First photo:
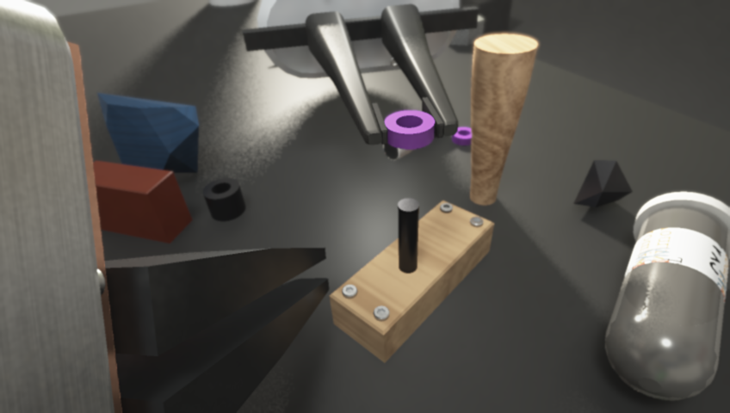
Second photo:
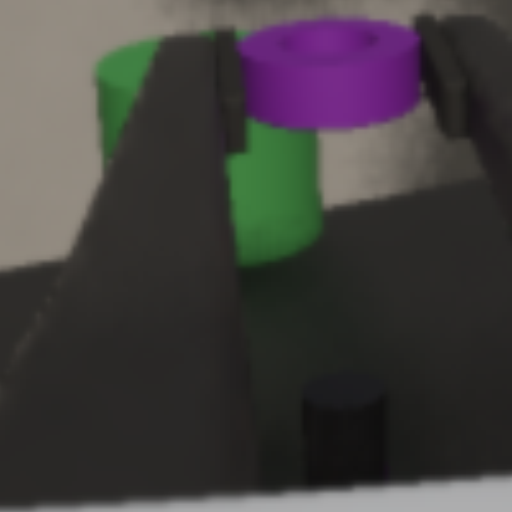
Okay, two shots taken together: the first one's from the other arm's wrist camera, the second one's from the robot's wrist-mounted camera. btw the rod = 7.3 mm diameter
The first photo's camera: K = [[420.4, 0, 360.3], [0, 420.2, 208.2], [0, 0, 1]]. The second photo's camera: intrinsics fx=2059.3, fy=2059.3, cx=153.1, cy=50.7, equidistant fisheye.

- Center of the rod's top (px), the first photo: (408, 204)
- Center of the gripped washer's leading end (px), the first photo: (409, 137)
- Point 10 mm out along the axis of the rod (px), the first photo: (408, 180)
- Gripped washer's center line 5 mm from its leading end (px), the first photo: (409, 122)
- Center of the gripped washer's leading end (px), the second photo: (331, 104)
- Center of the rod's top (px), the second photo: (343, 389)
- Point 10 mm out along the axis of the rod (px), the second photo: (339, 283)
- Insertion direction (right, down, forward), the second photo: [0.07, 0.96, 0.27]
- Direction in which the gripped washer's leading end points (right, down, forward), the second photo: [0.07, 0.96, 0.26]
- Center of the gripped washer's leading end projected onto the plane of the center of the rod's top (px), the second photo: (343, 390)
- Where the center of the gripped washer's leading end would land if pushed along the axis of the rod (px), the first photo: (408, 204)

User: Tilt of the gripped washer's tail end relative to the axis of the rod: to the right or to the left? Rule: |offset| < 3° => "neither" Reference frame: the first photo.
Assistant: neither

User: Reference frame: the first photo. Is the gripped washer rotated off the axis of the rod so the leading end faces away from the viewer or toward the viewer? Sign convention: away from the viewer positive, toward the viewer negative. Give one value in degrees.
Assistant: 1

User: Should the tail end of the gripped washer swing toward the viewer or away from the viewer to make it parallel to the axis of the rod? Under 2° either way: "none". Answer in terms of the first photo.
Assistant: none

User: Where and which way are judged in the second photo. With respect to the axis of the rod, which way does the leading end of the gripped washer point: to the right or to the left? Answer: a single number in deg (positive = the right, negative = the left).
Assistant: 0
